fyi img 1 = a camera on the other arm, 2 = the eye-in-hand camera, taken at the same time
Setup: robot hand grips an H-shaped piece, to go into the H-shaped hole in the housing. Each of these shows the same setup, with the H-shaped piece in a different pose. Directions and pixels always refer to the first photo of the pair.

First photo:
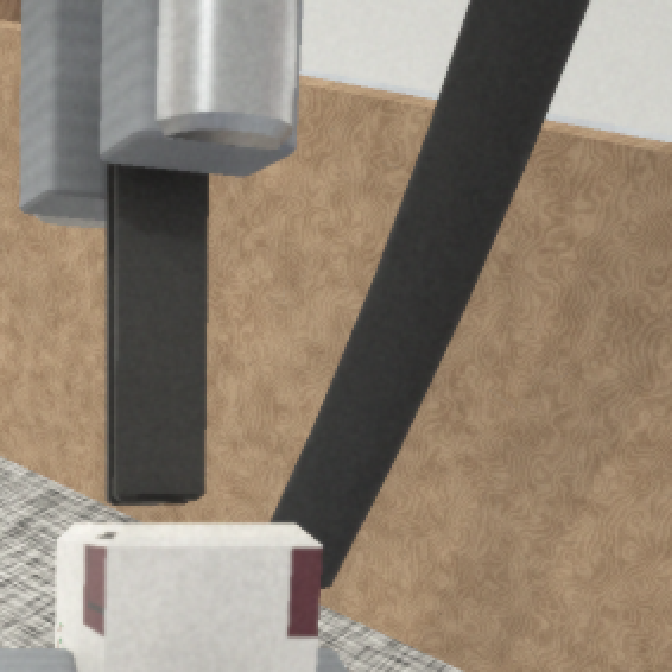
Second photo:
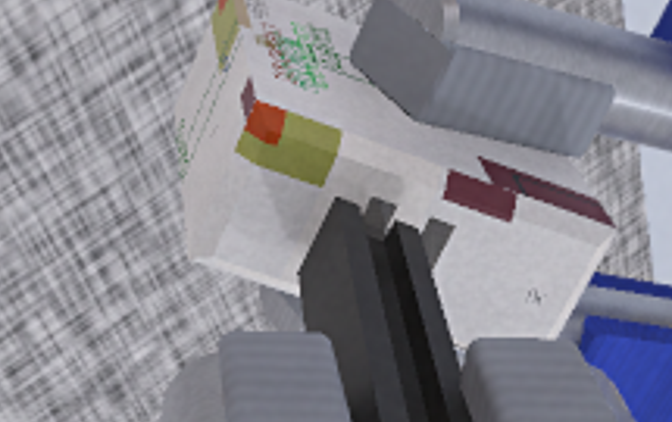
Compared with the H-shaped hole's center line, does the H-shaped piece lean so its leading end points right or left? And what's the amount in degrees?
1.3 deg right
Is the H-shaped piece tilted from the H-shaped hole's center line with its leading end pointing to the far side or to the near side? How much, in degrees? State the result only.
2.3 deg to the near side
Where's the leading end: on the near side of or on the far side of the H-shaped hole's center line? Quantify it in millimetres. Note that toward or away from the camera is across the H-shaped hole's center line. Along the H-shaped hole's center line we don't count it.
4.9 mm to the far side
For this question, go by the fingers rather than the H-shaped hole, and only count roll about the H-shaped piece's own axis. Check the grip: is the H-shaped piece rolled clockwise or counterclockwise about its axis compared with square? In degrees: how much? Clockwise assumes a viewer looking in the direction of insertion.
19.8 deg clockwise
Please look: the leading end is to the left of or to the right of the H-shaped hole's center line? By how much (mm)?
1.2 mm left
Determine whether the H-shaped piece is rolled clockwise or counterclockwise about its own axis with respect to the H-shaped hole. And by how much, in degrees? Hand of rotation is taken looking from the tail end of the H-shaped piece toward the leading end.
1.4 deg clockwise
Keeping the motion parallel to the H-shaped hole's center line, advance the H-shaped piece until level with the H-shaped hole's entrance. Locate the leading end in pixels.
x=153, y=523

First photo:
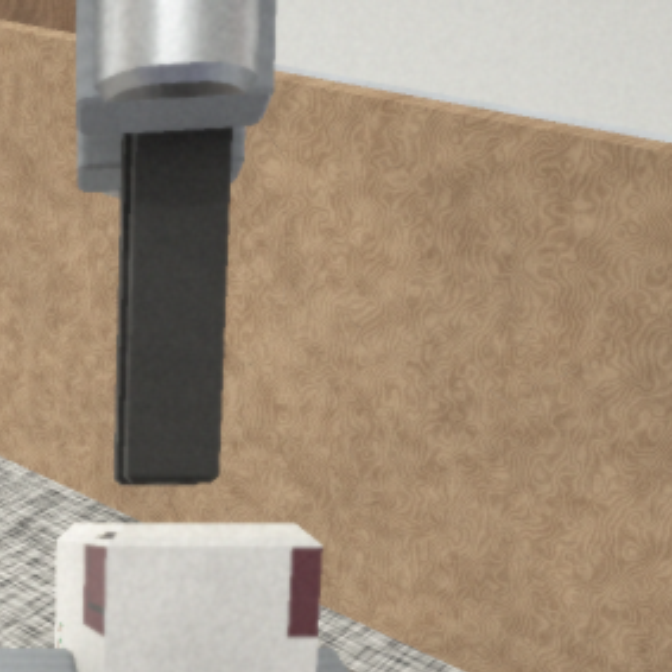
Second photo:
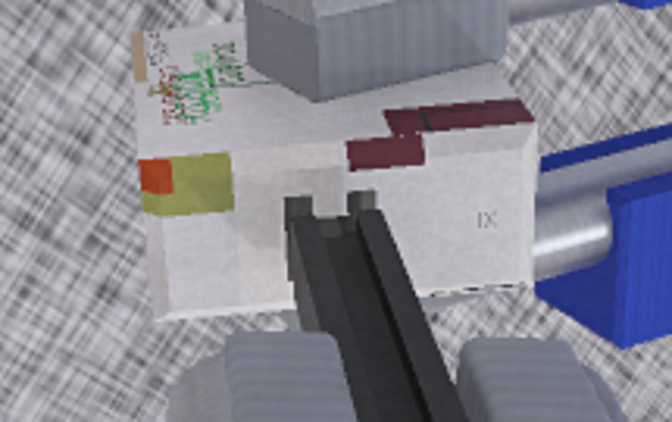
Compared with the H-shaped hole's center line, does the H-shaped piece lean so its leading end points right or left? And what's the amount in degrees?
0.0 deg
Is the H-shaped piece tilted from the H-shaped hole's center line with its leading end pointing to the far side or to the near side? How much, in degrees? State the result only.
0.1 deg to the far side
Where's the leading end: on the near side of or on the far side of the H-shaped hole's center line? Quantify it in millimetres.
0.0 mm
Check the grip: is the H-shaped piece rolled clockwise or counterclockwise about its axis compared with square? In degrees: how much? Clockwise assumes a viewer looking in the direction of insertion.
7.4 deg counterclockwise
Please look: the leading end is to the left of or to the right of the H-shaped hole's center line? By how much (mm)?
0.0 mm
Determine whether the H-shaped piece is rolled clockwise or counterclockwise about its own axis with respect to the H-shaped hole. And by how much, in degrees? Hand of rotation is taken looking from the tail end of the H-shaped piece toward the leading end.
0.0 deg
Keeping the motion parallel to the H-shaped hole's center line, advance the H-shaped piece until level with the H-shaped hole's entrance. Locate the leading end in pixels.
x=163, y=523

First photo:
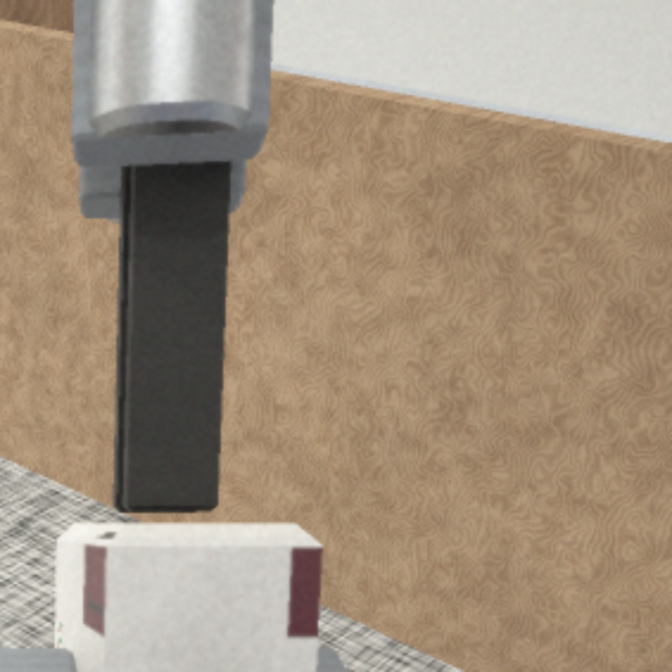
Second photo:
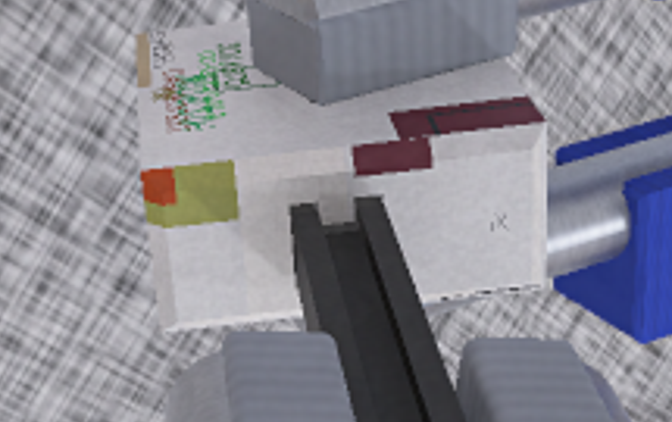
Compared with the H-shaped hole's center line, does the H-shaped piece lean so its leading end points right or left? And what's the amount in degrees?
0.0 deg
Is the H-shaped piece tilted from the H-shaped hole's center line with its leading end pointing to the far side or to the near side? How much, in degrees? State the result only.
0.0 deg
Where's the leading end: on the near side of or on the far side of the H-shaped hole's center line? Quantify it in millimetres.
0.0 mm
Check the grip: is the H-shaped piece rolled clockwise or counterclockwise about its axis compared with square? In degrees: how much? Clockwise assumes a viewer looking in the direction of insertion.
9.1 deg counterclockwise
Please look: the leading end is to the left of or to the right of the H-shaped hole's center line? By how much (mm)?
0.0 mm
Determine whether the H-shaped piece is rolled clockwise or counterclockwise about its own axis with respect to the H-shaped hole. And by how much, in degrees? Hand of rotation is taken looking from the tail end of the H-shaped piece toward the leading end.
0.0 deg
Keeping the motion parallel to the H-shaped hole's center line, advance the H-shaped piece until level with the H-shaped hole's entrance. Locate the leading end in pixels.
x=163, y=523

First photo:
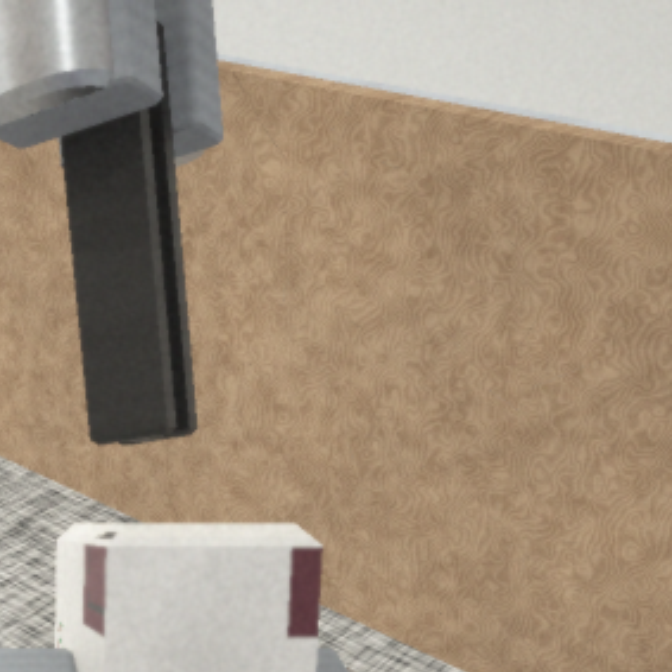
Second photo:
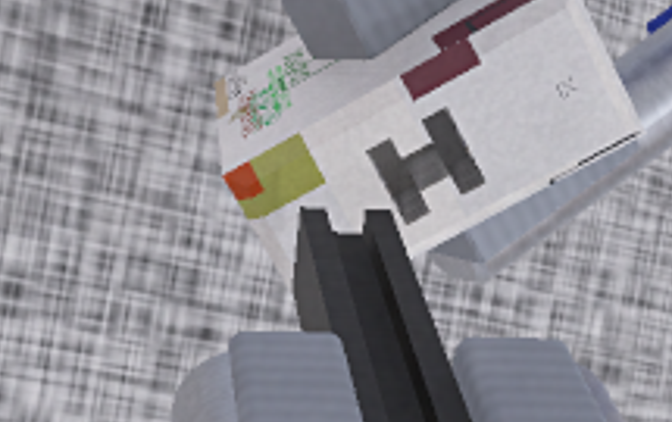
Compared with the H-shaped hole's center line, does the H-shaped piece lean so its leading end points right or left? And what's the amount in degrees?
6.9 deg right
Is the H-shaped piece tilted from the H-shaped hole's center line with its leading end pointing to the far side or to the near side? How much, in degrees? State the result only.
0.2 deg to the near side
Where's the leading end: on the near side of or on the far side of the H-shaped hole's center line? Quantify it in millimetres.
12.5 mm to the far side
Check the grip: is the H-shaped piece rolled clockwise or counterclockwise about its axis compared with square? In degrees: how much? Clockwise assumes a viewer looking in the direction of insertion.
0.0 deg
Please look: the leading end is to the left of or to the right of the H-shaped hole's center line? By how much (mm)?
2.5 mm left
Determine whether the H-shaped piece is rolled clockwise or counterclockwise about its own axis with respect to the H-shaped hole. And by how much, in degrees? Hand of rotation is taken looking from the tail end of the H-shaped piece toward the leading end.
32.9 deg clockwise
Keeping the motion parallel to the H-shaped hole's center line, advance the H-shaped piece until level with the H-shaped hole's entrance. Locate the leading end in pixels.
x=142, y=523
